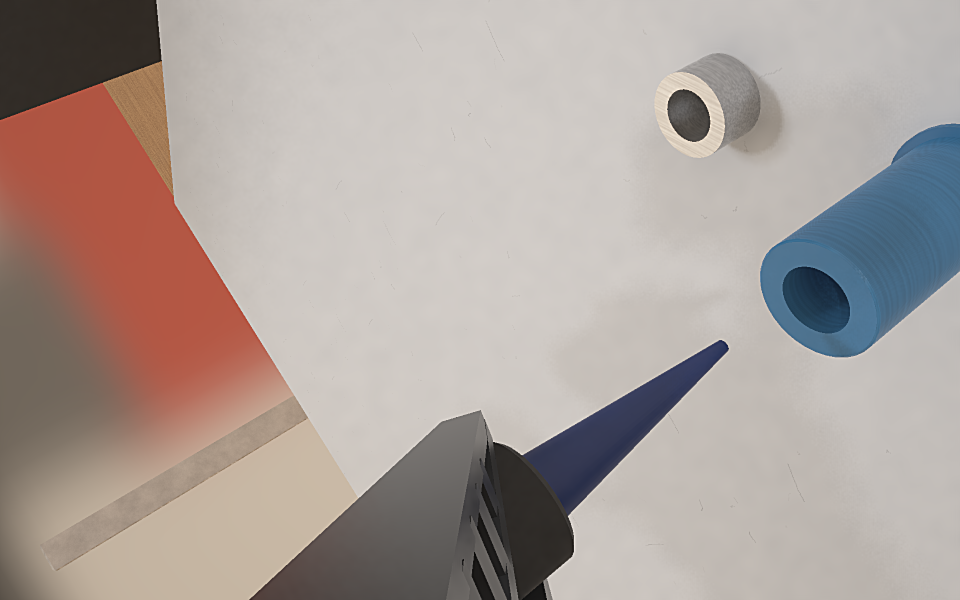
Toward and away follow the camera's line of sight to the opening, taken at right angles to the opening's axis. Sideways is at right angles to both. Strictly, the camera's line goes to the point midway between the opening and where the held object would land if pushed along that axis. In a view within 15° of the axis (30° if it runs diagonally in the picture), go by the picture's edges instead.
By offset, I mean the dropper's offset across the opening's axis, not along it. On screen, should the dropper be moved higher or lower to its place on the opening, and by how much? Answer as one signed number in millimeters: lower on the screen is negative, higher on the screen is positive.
-3.2 mm
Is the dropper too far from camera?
Yes
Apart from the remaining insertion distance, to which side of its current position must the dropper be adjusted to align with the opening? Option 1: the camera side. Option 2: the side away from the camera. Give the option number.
1
